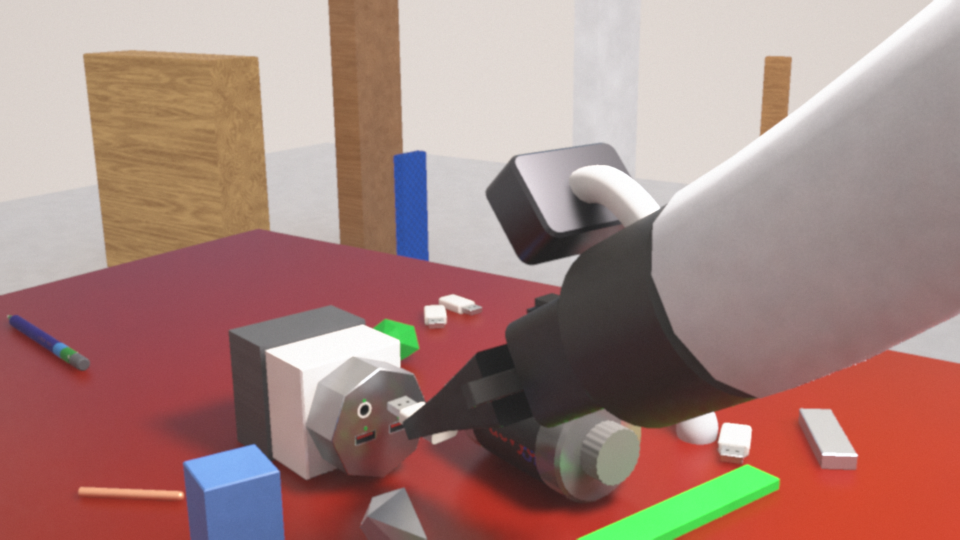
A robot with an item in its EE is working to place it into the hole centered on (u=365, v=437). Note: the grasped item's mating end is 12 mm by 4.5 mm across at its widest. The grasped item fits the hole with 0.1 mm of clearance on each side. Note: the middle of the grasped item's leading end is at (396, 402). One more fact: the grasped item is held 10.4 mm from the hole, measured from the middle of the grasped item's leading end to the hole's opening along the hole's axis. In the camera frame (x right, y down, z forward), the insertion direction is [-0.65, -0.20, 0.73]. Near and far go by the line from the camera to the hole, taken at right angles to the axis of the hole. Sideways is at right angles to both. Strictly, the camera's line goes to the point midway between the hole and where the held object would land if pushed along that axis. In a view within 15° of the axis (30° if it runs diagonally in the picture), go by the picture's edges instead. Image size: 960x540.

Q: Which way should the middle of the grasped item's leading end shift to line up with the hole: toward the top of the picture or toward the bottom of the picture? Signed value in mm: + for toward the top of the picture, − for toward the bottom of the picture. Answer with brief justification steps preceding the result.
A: Tip at (396, 402), hole at (365, 437)
Gap along the axis ≈ 10.4 mm
Pushed straight in, it lands at (384, 396)
Its miss has a component of 44.9 px toward the top of the picture
Scale that way ≈ 1.97 px/mm
Offset = 44.9 / 1.97 = 22.8 mm
So: -22.8
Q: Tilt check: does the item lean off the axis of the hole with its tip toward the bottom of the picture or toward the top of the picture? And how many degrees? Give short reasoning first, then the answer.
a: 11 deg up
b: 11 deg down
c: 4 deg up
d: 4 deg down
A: Tip at (396, 402)
30 mm back along its center line: (434, 426)
If it were straight, that would be at (432, 421)
The difference has a component of 4.0 px toward the bottom of the picture
At about 2.07 px/mm, that's 4.0 / 2.07 = 1.9 mm
Its back end leans asin(1.9 / 30) = 4° that way, so its tip points toward the top of the picture
So: c
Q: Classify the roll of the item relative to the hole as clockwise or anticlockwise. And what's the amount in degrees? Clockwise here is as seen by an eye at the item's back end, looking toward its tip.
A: 0 deg
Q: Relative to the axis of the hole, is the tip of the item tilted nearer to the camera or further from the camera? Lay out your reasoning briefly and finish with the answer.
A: Tip at (396, 402)
30 mm back along its center line: (434, 426)
If it were straight, that would be at (432, 421)
The difference has a component of 4.4 px further from the camera
At about 1.48 px/mm, that's 4.4 / 1.48 = 3.0 mm
Its back end leans asin(3.0 / 30) = 6° that way, so its tip points nearer to the camera
So: nearer
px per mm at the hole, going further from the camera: 1.5
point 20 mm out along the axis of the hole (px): (388, 450)
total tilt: 7 deg
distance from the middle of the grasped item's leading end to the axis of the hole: 22.9 mm
